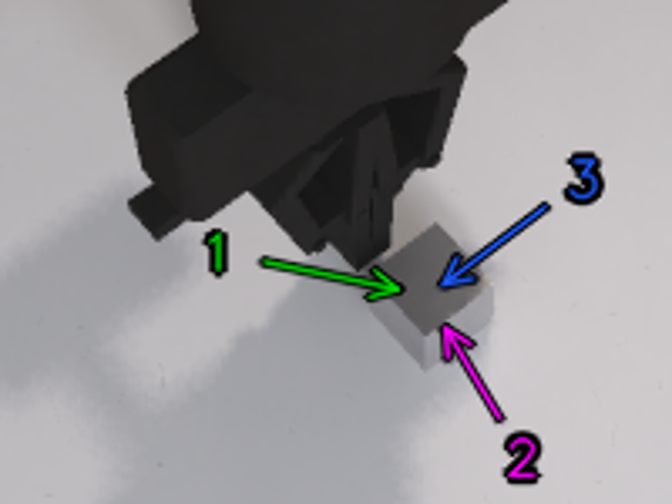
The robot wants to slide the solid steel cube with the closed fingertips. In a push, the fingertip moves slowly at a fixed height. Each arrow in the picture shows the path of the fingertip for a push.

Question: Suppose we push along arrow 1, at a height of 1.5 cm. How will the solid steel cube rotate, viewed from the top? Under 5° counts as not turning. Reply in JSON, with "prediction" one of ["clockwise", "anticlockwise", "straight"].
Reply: {"prediction": "anticlockwise"}
